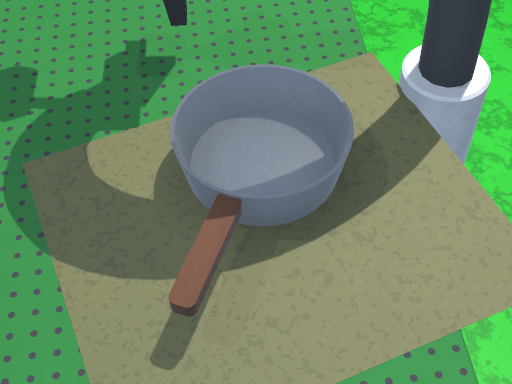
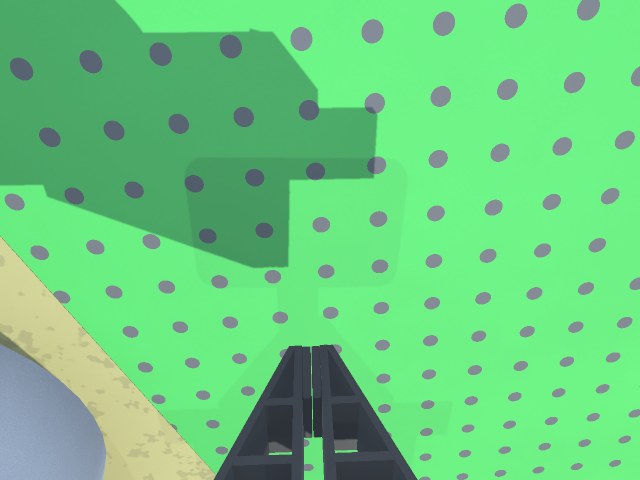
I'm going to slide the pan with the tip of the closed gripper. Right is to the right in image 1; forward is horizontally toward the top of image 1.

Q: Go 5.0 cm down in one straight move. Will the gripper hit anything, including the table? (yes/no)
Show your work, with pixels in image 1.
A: Path of the gripper's tip: (179, 21) to (183, 58)
Height above the table: 4.0 cm to -1.0 cm
After 4.2 cm, a finger hits the table at (175, 51).
Answer: yes
